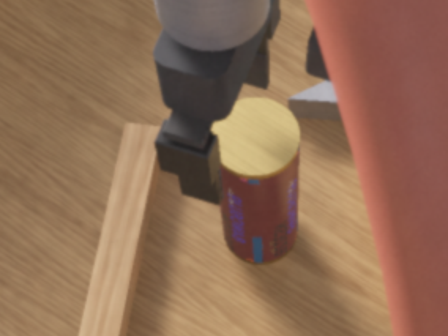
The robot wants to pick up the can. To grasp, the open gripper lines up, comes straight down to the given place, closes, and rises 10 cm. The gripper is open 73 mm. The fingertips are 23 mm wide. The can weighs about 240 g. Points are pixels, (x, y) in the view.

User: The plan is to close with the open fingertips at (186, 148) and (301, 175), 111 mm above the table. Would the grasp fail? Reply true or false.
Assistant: false
